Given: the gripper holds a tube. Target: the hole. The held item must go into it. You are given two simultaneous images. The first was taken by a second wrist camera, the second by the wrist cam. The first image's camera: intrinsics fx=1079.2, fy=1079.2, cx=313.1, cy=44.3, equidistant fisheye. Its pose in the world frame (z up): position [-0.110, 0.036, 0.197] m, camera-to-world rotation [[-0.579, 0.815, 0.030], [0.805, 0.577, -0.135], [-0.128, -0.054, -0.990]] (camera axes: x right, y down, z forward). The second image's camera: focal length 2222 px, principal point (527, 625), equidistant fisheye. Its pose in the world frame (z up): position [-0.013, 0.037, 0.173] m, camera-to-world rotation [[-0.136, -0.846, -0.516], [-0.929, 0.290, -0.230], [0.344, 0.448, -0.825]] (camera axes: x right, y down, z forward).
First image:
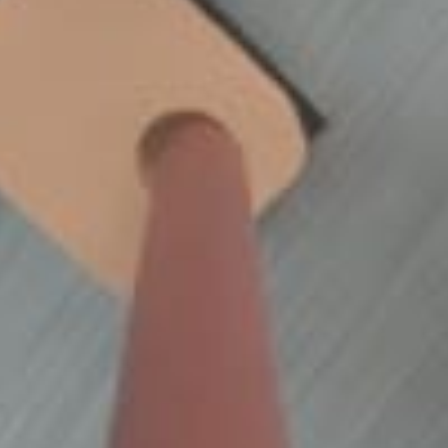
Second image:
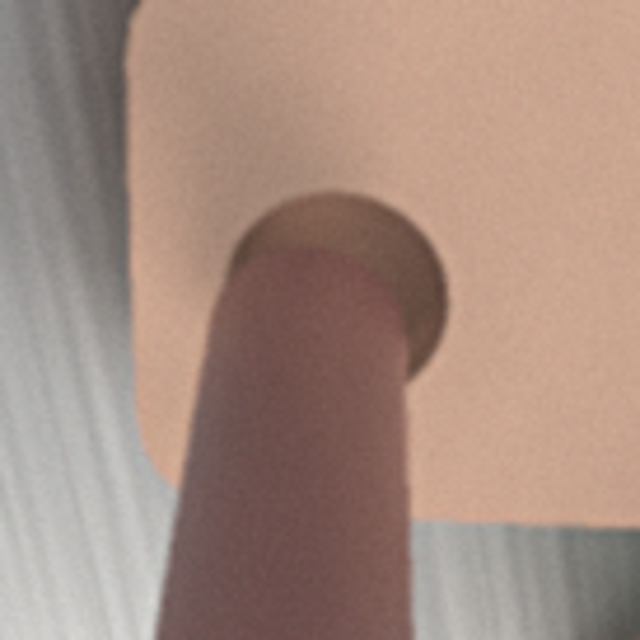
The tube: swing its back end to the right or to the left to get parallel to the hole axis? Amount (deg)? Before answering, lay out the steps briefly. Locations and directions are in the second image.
Leading end at (306, 340)
30 mm back along its center line: (292, 526)
If it were straight, that would be at (261, 511)
The difference has a component of 33.4 px to the right
At about 16.18 px/mm, that's 33.4 / 16.18 = 2.1 mm
Its back end leans asin(2.1 / 30) = 4° that way, so its leading end points to the left
Final answer: Left, 4 degrees
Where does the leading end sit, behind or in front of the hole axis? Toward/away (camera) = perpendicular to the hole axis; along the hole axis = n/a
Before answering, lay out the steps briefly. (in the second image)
The second image: leading end at (306, 340), hole at (335, 301)
The first image: leading end at (201, 167), hole at (186, 158)
Let g be the gap along the axis, d the offset away from the second image's camera, and s the offset to the right in the second image
s ≈ -1.4 mm
In the second image it looks 3.3 mm out along the axis: 0.34 g + 0.94 d + 0.01 s = 3.3
In the first image it looks 1.3 mm out along the axis: 0.3 g - 0.5 d - 0.81 s = 1.3
Solving: g = 4.0 mm, d = 2.1 mm
Final answer: Behind
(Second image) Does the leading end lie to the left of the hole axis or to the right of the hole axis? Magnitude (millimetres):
Left, 1.4 mm
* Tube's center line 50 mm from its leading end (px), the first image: (199, 267)
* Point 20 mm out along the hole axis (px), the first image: (187, 198)
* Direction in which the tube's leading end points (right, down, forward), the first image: [-0.10, -0.13, 0.99]
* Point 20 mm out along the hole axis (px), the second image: (311, 400)
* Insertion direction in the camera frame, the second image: [0.00, -0.46, 0.89]
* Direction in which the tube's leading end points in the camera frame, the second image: [-0.06, -0.49, 0.87]
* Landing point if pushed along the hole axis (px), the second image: (310, 321)
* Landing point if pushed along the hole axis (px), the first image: (201, 159)
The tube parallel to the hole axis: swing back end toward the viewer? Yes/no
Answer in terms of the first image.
No
